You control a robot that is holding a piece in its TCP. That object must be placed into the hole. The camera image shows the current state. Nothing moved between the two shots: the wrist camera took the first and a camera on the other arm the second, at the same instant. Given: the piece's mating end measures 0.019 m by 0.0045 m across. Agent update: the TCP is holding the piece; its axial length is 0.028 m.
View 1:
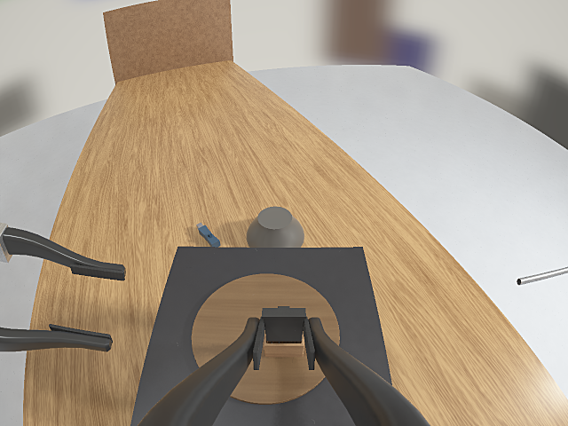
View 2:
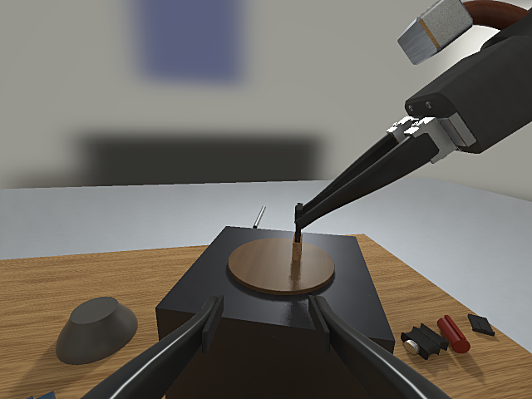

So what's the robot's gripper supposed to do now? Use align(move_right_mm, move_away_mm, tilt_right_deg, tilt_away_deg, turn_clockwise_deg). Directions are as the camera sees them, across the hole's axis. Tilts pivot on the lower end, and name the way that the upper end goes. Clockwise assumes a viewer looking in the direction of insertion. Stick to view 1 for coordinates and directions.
align(0.0, 0.1, 0, 0, 0)

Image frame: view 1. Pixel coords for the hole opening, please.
[284, 339]

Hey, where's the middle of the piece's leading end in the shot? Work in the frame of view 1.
[284, 337]

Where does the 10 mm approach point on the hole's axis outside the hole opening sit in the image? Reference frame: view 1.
[284, 331]

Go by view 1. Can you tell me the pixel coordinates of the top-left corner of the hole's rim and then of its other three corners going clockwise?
[266, 335], [301, 335], [301, 343], [266, 343]

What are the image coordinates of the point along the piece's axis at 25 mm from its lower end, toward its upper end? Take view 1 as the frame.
[283, 315]

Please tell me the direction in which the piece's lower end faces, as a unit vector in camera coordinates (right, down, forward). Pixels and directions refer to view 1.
[0.00, 0.76, 0.65]

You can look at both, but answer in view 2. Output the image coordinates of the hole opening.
[297, 238]

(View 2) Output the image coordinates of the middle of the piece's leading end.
[298, 235]

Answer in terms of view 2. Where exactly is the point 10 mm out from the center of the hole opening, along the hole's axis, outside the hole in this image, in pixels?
[298, 227]

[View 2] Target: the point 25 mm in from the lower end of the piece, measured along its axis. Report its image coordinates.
[299, 209]

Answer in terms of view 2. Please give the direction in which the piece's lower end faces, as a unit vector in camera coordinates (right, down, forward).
[-0.02, 0.96, 0.28]

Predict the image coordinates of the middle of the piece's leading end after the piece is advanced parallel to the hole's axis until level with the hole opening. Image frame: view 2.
[297, 238]

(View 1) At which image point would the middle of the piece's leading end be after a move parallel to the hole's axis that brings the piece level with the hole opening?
[284, 339]
